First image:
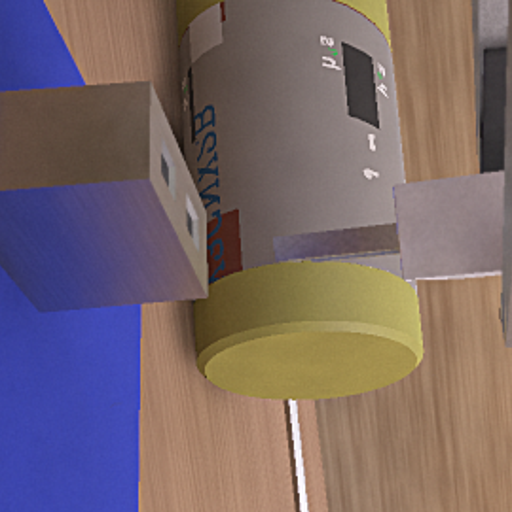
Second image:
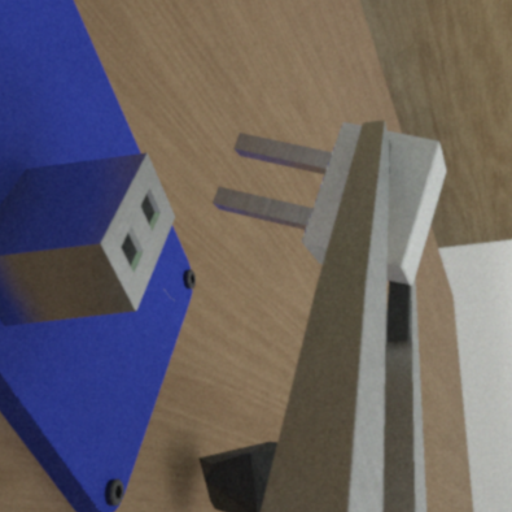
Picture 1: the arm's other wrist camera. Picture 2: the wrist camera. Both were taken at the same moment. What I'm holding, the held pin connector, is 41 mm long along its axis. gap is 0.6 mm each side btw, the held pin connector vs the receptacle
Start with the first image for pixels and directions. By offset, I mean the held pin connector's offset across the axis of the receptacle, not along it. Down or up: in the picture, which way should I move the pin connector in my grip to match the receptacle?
up
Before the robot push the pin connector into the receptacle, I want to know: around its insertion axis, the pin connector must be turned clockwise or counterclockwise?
Clockwise
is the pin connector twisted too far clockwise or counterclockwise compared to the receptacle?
counterclockwise
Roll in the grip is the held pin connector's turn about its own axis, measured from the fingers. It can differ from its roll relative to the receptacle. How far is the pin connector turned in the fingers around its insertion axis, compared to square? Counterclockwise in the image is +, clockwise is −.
30°
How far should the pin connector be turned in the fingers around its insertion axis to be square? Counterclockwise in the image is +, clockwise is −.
-30°
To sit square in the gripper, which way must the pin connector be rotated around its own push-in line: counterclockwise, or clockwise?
It must be rotated clockwise, by 30 degrees.
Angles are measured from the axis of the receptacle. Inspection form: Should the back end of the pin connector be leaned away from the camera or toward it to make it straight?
The back end should be leaned 20° away from the camera.
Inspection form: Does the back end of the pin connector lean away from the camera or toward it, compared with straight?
The back end leans 20° toward the camera.
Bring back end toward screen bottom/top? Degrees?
Toward screen bottom, 2°
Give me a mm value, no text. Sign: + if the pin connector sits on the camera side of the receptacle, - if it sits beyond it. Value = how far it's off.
-13
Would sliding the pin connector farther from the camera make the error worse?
Yes
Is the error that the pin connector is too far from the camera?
Yes
